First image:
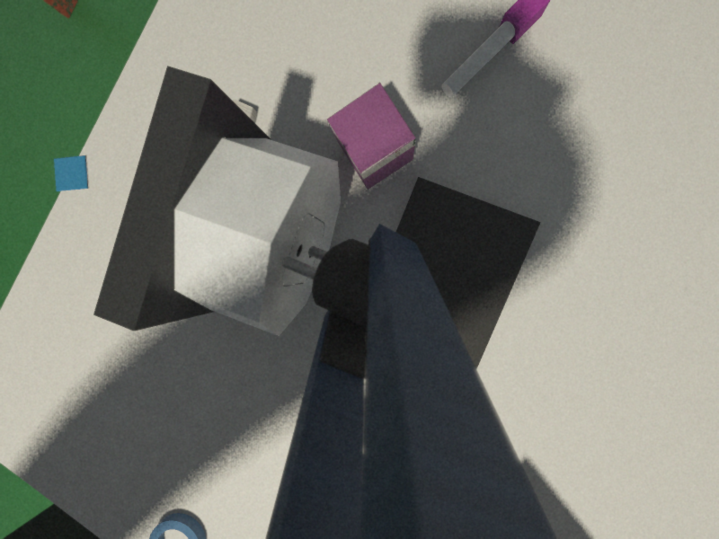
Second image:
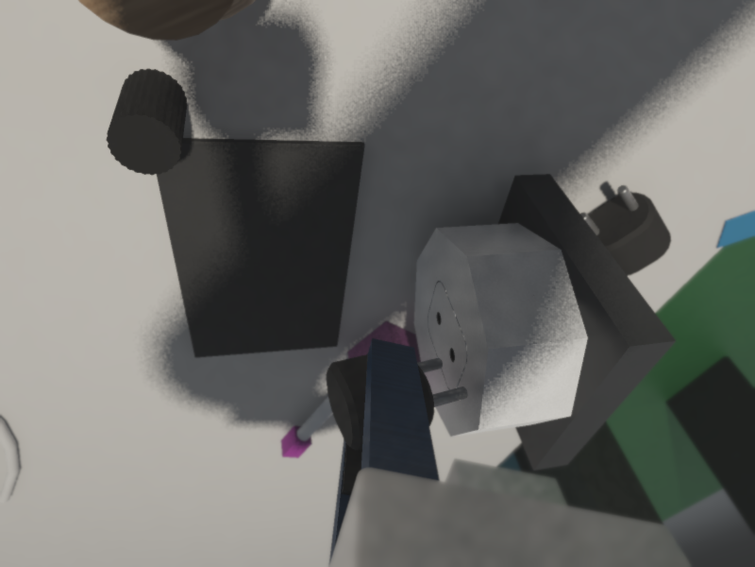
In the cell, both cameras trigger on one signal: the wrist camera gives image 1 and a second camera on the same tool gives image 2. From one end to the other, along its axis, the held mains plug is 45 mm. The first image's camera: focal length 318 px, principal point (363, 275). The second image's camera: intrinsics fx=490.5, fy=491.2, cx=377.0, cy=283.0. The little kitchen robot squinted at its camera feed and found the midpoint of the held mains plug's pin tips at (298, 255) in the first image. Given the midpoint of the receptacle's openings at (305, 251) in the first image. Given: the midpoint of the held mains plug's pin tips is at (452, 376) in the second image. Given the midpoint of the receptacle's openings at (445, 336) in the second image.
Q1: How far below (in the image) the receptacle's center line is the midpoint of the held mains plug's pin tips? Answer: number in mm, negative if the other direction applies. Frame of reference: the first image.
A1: 2.6

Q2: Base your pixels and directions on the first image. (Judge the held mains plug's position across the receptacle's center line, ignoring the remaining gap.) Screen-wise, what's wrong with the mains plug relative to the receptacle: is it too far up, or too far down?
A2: It's too far down on the screen.

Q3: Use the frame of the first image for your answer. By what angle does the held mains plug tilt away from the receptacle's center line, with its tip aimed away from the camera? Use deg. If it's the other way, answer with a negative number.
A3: 8.7

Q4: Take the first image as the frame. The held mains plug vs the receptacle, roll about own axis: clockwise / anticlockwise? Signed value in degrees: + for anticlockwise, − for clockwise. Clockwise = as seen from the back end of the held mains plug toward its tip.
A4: 19.7

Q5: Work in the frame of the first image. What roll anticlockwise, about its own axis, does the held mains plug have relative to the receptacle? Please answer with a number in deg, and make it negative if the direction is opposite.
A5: 19.7

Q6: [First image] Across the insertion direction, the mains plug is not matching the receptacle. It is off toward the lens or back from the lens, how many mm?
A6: Toward the lens, 20.0 mm.

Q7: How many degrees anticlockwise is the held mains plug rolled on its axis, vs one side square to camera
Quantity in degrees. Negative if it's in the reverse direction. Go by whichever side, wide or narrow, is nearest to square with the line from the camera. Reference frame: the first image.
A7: 24.8

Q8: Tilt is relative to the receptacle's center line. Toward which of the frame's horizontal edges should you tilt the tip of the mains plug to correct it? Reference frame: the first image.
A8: Toward the bottom edge

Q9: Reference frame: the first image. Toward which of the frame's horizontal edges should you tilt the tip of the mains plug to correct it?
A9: Toward the bottom edge
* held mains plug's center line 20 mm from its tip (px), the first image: (342, 273)
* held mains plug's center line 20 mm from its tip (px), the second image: (404, 389)
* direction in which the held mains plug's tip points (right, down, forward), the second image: [0.93, -0.16, 0.33]
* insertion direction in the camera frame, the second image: [0.98, -0.08, 0.20]
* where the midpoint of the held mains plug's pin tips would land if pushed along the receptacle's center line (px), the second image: (461, 375)
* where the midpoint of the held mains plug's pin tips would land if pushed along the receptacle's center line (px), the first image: (290, 252)

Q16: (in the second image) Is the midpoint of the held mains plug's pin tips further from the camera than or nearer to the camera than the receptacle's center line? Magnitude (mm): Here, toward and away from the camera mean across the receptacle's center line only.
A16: nearer, 12.2 mm

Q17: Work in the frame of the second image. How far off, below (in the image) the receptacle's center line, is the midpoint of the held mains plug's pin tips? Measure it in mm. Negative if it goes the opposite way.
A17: 16.1

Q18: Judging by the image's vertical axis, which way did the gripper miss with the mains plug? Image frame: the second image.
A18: Down
